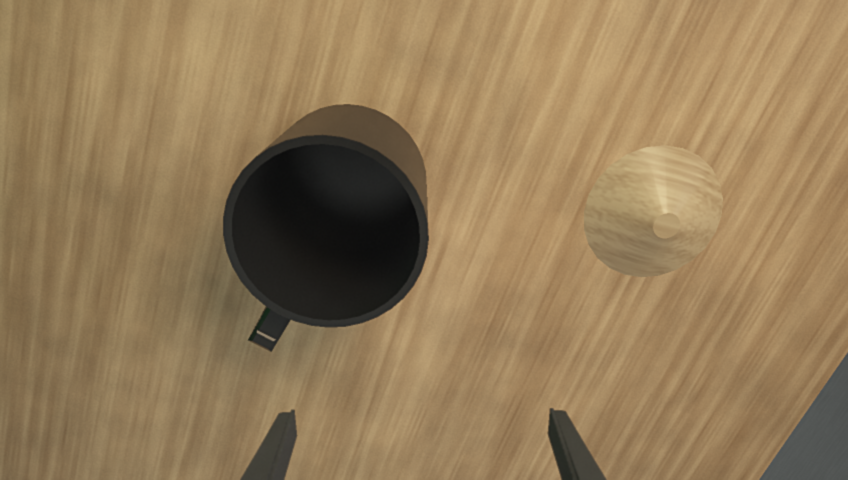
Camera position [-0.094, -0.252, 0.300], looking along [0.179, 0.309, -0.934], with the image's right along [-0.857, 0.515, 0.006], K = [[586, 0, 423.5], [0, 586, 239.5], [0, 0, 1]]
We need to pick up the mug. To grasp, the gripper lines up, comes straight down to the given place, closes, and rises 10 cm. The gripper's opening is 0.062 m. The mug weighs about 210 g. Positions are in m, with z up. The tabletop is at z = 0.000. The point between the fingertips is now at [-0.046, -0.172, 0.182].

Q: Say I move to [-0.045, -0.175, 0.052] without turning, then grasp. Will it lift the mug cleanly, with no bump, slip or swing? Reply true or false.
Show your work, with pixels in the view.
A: Open fingertips: [345, 233] and [483, 232]
Their height above the table: 0.052 m
Way in: clear.
The fingers overlap it by 0.030 m from their tips.
Width at the pads: 0.004 m
Once gripped, the pads press on it head-on.
Weight: about 210 g
Center of mass: [335, 211], 0.041 m horizontally from the middle of where it's gripped
The pads can hold that.
Answer: true

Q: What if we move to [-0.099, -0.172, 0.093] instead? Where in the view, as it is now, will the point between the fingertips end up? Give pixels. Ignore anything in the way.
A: [542, 206]

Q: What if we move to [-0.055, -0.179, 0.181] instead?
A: [435, 384]

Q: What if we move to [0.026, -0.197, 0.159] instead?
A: [163, 416]
